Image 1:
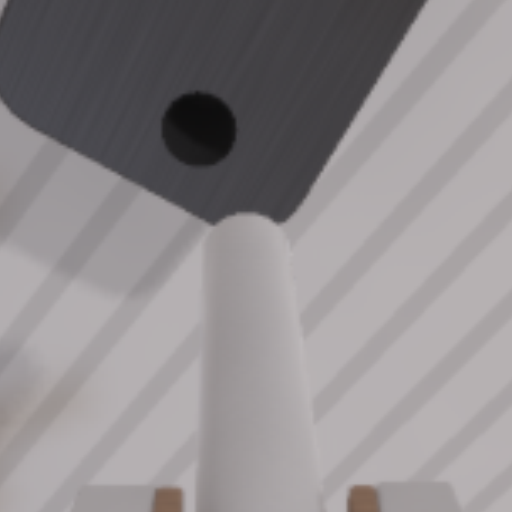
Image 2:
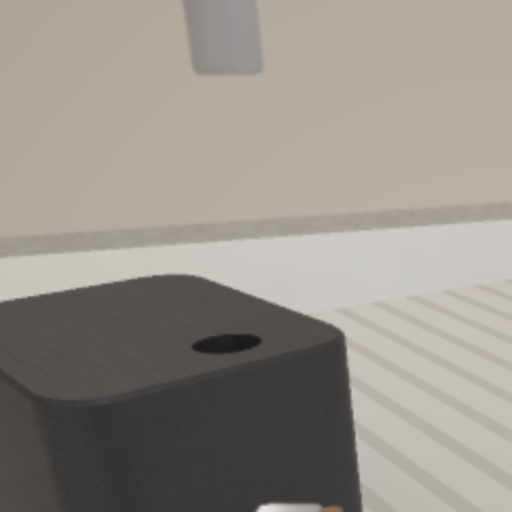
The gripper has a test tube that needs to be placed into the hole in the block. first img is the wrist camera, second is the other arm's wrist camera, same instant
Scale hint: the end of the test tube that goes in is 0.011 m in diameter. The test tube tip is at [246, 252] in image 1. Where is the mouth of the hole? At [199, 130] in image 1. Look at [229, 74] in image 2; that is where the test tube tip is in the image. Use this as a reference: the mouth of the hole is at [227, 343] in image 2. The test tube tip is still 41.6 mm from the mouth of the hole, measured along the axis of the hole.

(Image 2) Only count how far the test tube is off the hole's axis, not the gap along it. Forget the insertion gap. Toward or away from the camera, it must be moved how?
Toward the camera
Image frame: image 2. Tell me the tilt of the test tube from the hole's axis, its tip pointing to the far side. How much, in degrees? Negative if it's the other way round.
-1
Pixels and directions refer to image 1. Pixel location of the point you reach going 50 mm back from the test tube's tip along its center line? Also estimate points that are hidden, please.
[257, 469]
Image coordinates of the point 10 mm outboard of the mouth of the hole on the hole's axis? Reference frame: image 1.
[196, 150]
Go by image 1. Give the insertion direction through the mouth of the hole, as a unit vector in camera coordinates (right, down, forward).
[0.00, -0.55, 0.83]
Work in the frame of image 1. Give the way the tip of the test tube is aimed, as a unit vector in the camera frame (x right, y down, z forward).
[-0.03, -0.55, 0.83]
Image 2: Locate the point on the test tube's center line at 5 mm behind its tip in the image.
[224, 39]
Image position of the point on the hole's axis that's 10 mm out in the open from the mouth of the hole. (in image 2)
[217, 285]
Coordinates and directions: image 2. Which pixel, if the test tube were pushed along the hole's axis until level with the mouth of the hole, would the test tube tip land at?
[265, 332]
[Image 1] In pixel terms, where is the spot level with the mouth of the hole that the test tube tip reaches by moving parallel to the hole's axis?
[246, 148]
